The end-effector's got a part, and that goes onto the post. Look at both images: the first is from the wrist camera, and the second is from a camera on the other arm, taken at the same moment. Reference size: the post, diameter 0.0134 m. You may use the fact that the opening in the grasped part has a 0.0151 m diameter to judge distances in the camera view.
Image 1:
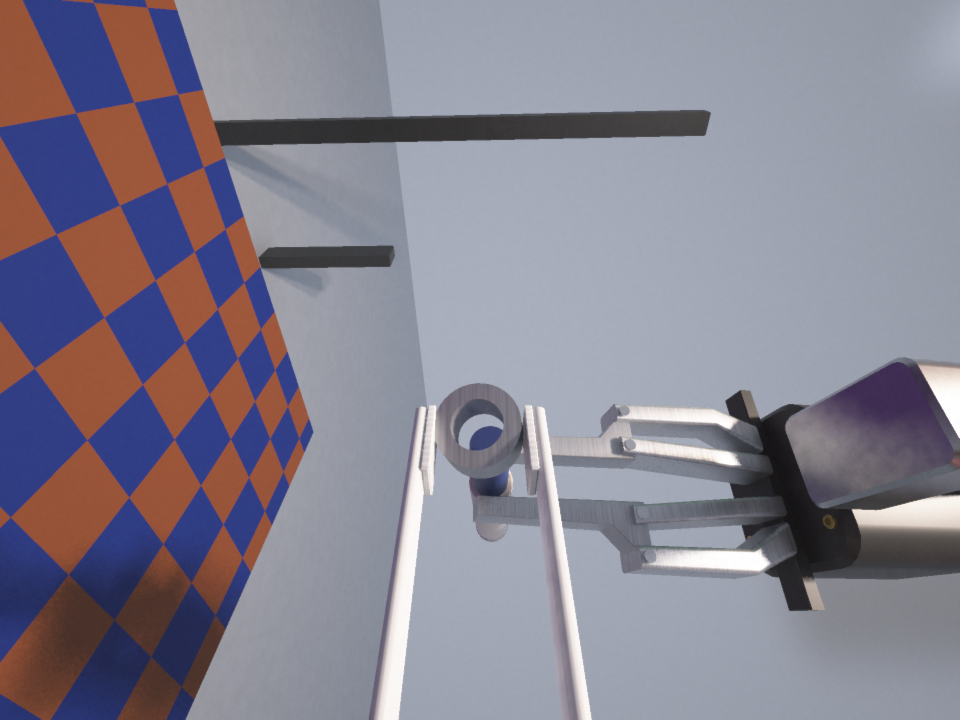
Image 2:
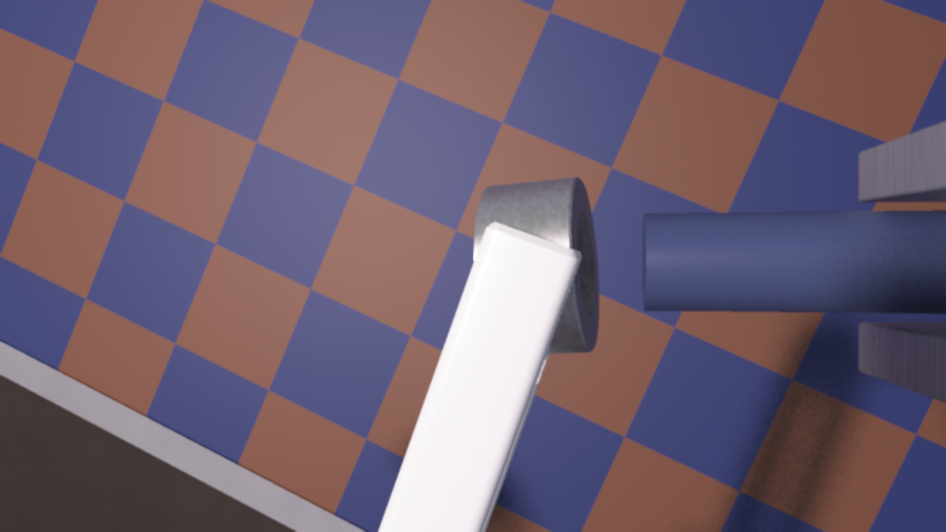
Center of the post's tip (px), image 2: (644, 262)
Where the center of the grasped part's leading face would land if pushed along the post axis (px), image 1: (483, 446)
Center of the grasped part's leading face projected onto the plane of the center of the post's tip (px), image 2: (643, 264)
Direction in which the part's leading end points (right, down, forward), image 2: [0.96, -0.07, -0.28]

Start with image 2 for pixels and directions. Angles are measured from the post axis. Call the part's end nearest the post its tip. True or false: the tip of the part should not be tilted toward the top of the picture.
True

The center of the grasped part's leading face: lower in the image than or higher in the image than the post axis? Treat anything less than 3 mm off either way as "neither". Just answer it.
neither
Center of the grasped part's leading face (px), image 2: (586, 264)

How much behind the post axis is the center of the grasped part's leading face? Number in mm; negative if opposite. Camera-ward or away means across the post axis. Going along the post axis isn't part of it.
2.2

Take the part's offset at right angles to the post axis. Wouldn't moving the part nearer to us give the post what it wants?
Yes

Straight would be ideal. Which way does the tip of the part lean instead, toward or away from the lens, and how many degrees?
Toward the lens, 6.3°

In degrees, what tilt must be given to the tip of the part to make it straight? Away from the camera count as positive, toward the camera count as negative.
+6.3°
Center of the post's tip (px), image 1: (490, 445)
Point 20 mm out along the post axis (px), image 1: (489, 420)
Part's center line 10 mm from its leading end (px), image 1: (478, 427)
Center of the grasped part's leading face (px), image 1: (482, 437)
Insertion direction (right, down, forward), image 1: [0.03, 0.51, 0.86]
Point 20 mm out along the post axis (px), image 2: (500, 262)

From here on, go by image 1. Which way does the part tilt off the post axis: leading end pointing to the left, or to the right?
Right

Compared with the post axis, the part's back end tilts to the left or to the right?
Left
